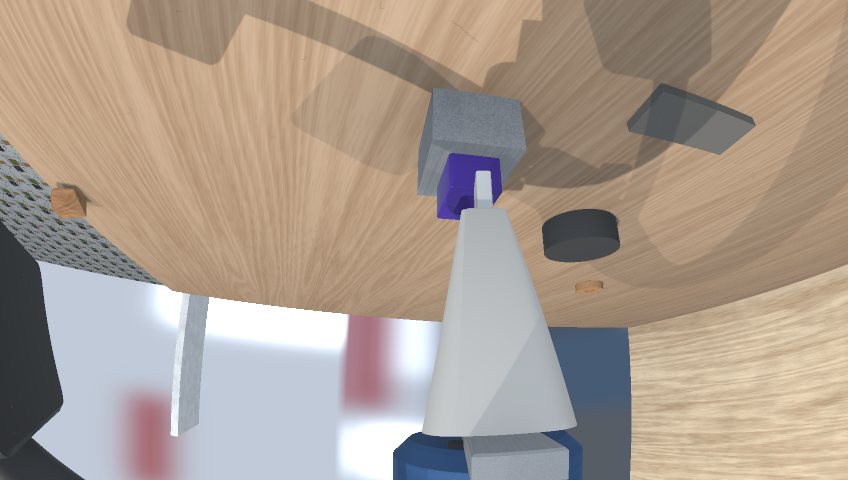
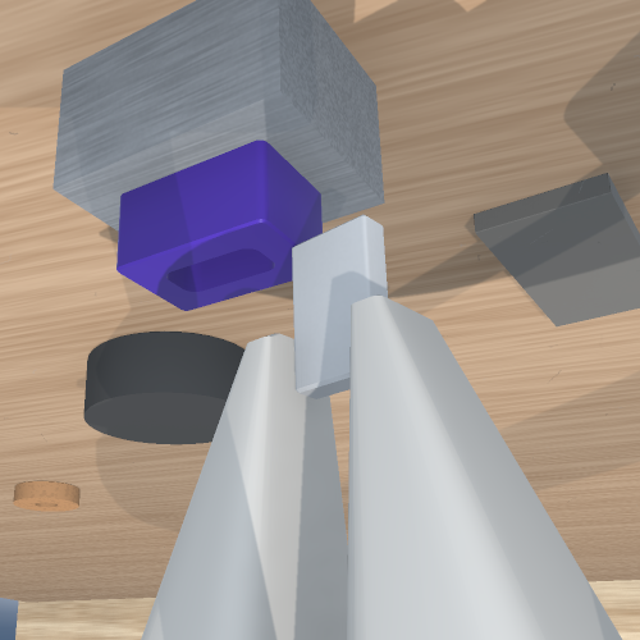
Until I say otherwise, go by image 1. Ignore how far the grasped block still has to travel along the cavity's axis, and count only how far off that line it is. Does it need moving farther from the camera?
Yes.

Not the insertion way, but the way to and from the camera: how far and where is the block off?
21 mm too close to the camera

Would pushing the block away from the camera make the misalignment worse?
No

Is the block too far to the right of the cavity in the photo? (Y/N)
Y

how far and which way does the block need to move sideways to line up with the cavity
6 mm left

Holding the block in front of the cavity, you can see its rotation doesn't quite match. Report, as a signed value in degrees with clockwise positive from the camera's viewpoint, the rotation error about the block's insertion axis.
-12 degrees

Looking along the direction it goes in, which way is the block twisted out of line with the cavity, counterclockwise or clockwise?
It's twisted 12° counterclockwise out of line.
